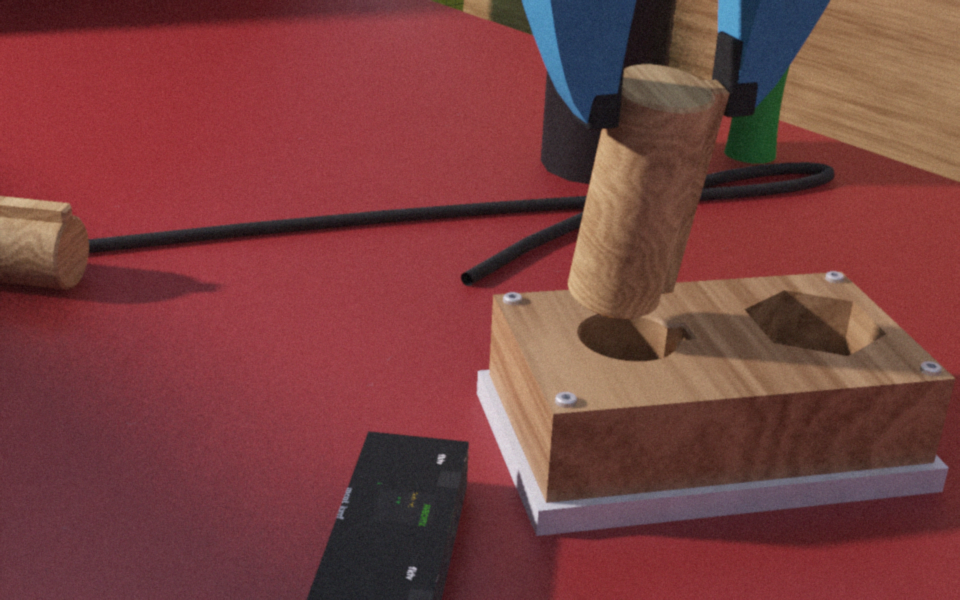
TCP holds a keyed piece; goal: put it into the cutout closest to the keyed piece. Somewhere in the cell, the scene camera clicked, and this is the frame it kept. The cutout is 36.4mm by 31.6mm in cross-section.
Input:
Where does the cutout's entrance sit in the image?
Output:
[628, 335]
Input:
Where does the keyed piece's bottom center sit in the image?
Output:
[613, 293]
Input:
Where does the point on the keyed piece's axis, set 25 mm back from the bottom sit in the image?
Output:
[629, 228]
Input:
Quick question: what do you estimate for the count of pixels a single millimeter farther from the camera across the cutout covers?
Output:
1.5
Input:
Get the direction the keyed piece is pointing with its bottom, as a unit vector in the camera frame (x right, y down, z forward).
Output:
[-0.14, 0.81, 0.57]
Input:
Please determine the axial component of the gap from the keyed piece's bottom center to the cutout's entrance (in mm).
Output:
12.8
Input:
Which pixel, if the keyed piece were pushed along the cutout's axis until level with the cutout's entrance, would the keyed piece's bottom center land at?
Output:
[609, 328]
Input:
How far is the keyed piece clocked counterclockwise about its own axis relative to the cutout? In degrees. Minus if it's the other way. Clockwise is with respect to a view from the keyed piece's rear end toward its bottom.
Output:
8.2
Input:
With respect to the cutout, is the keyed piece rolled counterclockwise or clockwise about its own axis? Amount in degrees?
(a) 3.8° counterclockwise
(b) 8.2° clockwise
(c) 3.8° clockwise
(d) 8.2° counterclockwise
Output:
d
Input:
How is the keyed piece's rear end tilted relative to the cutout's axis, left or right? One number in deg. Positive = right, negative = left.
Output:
6.9
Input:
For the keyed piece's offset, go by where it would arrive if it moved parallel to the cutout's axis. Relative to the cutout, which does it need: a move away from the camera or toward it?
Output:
toward
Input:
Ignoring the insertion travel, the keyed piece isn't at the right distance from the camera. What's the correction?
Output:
Bring it closer to the camera.
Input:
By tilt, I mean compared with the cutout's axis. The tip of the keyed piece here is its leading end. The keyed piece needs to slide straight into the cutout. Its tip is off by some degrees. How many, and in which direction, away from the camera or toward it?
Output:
6.6 degrees, away from the camera.
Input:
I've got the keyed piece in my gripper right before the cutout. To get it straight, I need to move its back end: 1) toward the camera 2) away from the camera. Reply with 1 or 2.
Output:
2
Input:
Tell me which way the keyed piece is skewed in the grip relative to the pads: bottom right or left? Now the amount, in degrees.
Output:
2.7° left
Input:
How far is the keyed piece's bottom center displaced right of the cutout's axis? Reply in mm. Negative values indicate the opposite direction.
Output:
-6.4
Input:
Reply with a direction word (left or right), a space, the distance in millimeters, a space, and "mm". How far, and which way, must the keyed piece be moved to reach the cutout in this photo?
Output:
right 6.4 mm
